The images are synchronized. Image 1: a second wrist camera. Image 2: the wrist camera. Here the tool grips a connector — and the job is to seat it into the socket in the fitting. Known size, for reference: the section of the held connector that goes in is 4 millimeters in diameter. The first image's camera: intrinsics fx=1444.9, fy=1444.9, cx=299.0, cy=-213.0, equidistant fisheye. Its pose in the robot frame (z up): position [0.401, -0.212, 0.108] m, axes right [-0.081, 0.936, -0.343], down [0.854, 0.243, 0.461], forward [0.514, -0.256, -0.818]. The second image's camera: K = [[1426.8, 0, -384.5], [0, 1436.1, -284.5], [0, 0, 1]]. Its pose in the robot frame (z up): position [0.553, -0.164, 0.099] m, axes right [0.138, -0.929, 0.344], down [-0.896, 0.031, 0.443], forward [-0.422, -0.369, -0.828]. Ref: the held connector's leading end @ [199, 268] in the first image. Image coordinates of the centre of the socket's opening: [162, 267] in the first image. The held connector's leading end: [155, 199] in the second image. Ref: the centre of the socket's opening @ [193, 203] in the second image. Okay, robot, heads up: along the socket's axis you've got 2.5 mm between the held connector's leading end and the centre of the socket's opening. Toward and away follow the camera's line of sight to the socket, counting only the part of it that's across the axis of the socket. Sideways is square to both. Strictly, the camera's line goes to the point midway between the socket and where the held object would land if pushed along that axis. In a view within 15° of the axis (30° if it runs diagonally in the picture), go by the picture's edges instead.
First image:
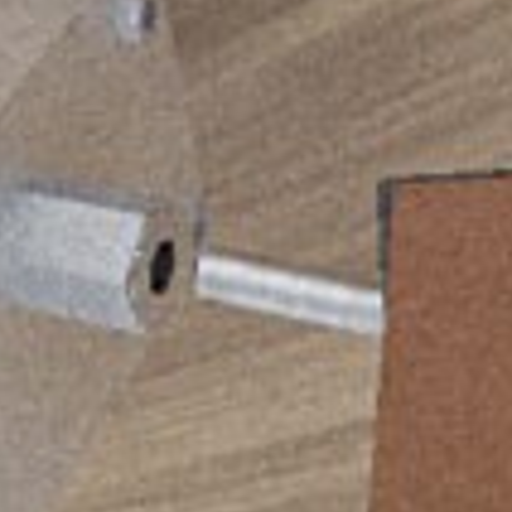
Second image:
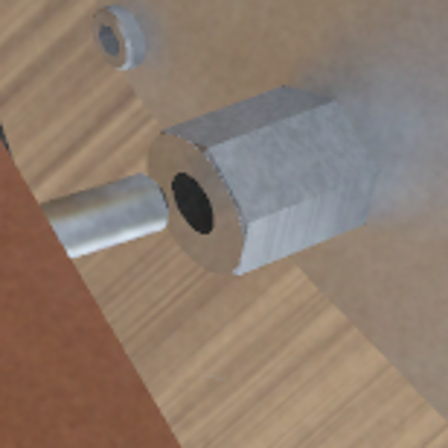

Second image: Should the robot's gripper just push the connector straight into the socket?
No. Tilt the connector's rear end 2.8° toward the bottom of the picture and 3.0° to the far side, pivoting on its tip. Move the connector 1 mm toward the bottom of the picture. Then slide it straight in.
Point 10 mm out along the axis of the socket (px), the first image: [287, 291]
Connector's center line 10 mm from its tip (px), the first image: [327, 297]
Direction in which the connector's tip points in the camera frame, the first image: [-0.94, -0.11, 0.32]
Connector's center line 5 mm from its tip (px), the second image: [96, 218]
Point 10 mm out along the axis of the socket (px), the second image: [74, 248]
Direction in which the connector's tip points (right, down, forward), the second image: [0.94, -0.16, 0.29]
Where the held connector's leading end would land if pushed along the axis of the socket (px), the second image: [184, 188]
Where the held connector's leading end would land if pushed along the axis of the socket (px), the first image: [168, 262]

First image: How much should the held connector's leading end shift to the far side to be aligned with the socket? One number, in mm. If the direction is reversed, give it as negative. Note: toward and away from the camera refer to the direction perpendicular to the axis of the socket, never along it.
-1
